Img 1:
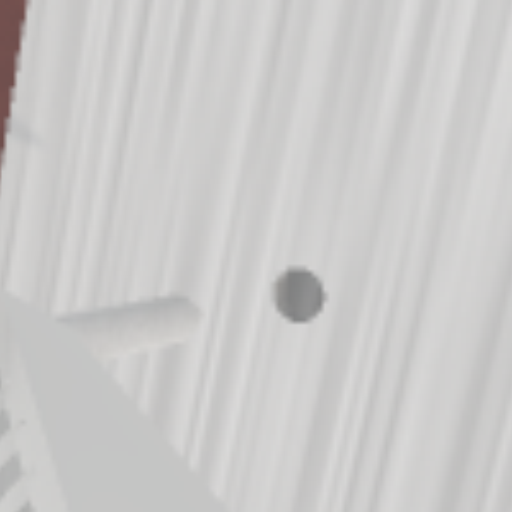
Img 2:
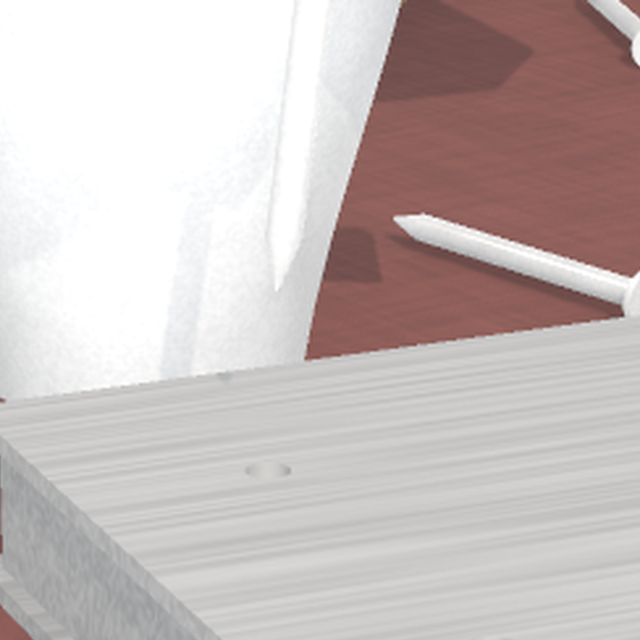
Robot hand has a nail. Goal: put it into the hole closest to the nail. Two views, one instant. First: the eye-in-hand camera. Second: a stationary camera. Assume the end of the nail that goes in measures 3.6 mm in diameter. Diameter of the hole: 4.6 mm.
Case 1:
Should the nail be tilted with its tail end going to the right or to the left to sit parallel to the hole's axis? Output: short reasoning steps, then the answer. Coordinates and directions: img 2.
Leading end at (276,290)
20 mm back along its center line: (302,85)
If it were straight, that would be at (277,83)
The difference has a component of 24.7 px to the right
At about 10.75 px/mm, that's 24.7 / 10.75 = 2.3 mm
Its tail end leans asin(2.3 / 20) = 7° that way, so its leading end points to the left
Answer: Left
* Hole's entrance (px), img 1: (298,295)
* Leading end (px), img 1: (201,313)
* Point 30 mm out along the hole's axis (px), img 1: (134,357)
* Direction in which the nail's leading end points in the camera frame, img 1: [0.48, -0.12, 0.87]
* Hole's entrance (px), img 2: (268,470)
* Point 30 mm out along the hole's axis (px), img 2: (269,169)
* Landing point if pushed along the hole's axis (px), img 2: (275,466)
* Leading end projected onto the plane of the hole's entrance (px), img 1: (293,280)
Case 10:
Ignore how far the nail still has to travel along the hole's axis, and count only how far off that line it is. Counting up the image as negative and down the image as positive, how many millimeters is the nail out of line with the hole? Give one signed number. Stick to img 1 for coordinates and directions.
-1.3 mm
